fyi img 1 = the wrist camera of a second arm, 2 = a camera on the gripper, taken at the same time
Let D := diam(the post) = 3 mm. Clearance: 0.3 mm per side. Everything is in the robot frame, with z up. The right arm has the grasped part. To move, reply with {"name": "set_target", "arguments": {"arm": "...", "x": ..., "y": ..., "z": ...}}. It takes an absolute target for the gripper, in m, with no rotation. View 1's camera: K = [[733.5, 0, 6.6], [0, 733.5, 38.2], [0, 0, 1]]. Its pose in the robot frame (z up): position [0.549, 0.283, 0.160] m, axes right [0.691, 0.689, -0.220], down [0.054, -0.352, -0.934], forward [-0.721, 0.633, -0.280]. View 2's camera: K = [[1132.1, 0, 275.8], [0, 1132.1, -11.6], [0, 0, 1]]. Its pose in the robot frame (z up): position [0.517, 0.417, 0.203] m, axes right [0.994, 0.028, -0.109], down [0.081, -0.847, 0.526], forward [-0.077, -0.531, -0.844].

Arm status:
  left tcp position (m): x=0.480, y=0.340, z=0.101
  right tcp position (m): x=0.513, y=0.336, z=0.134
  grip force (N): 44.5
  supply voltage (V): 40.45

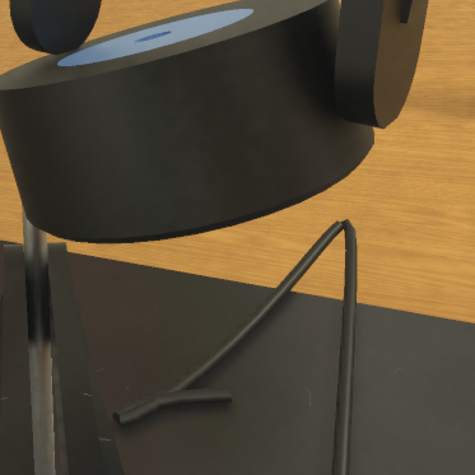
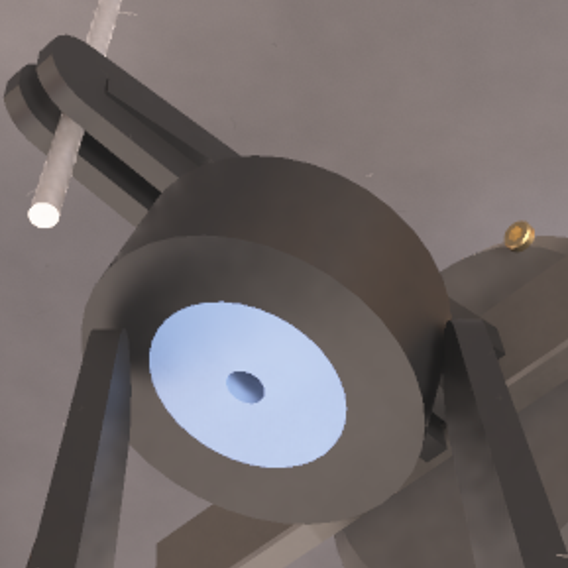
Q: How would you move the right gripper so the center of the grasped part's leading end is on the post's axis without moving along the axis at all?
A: {"name": "set_target", "arguments": {"arm": "right", "x": 0.488, "y": 0.340, "z": 0.136}}

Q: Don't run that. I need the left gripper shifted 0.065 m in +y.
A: {"name": "set_target", "arguments": {"arm": "left", "x": 0.480, "y": 0.405, "z": 0.101}}
